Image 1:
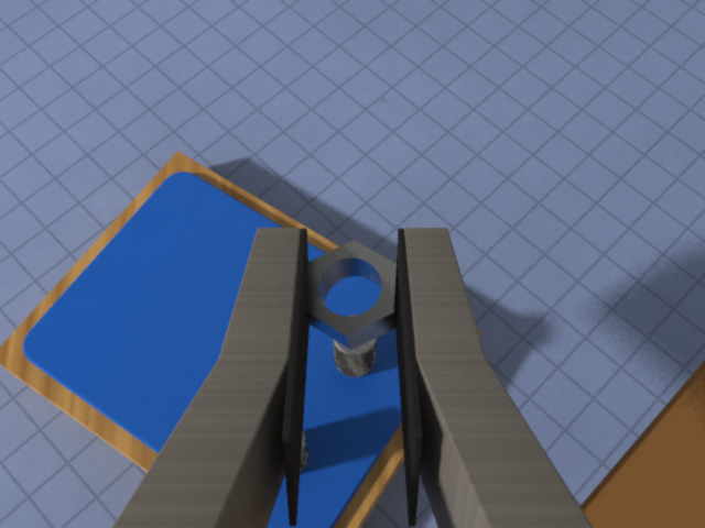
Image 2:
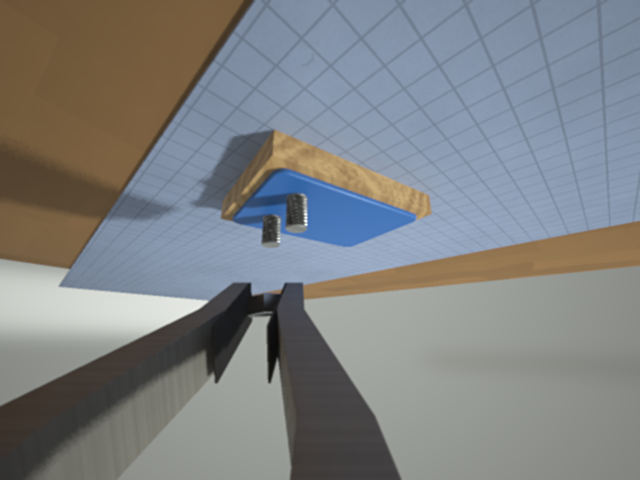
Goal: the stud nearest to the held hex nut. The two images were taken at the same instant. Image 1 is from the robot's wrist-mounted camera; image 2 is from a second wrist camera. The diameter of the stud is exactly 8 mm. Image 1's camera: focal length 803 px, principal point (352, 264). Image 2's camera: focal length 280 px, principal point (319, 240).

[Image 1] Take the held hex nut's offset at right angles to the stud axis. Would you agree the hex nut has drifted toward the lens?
Yes
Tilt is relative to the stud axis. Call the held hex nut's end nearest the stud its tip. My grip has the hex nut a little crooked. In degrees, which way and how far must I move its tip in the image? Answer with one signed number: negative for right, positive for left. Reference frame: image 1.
6°
